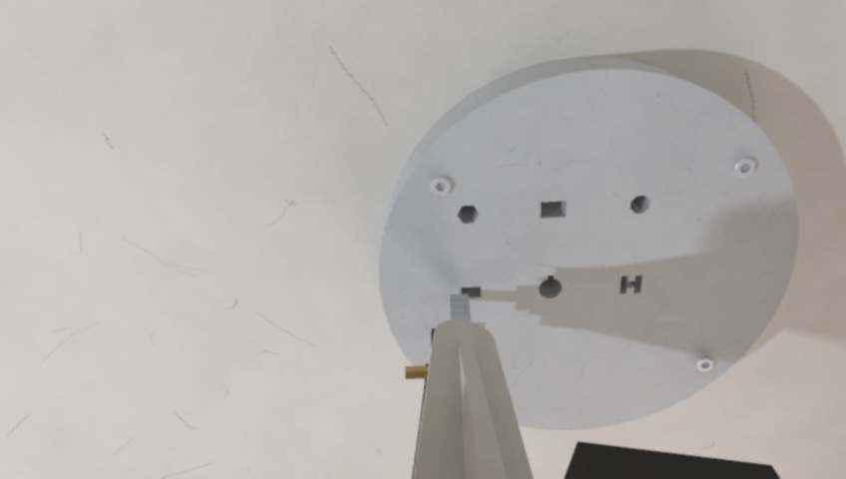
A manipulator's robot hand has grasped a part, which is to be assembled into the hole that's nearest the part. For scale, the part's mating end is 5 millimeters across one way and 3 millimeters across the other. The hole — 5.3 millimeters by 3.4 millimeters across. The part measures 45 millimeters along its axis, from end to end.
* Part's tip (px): (459, 298)
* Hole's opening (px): (471, 292)
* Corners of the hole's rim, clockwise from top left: (460, 287), (480, 286), (481, 297), (461, 298)
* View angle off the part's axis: 34°
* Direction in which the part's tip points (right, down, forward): [0.03, -0.47, 0.88]
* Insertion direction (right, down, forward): [0.03, -0.45, 0.89]
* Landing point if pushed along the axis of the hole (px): (458, 294)
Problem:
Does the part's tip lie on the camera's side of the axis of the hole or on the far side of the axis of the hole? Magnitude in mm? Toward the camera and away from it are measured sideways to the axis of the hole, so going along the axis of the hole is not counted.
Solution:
Far side, 0.2 mm
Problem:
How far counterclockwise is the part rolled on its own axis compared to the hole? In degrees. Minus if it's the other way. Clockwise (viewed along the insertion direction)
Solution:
-2
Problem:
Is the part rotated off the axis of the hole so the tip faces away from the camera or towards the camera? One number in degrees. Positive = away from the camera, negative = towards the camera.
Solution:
-1
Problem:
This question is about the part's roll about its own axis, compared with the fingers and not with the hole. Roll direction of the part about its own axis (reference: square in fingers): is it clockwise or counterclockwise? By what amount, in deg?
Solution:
Counterclockwise, 11°
